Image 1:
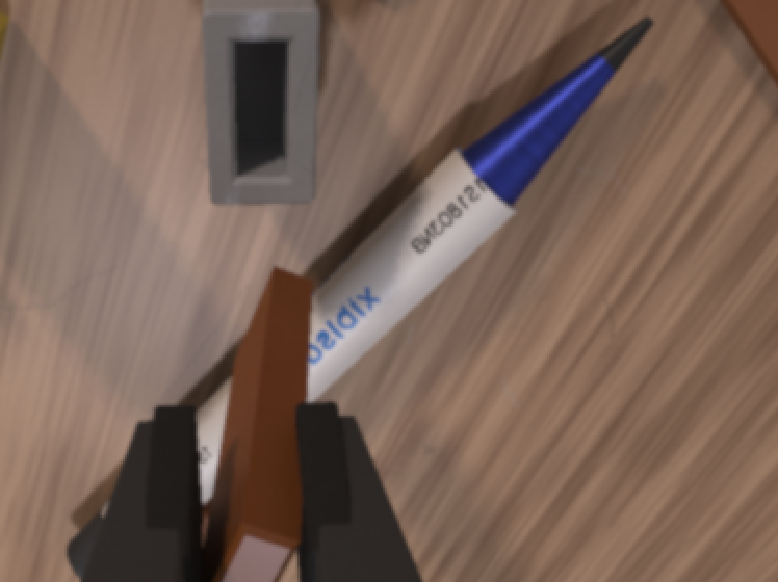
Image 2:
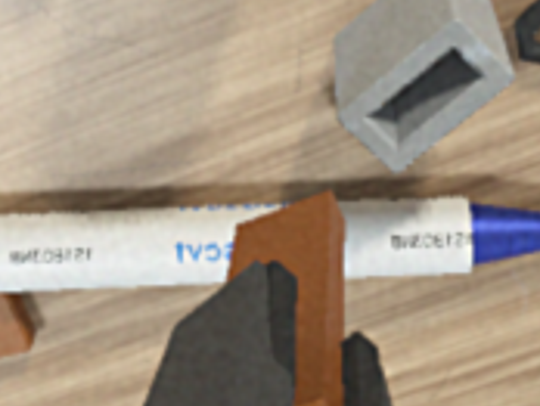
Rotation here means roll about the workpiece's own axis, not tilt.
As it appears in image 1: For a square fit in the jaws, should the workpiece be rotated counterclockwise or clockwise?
counterclockwise
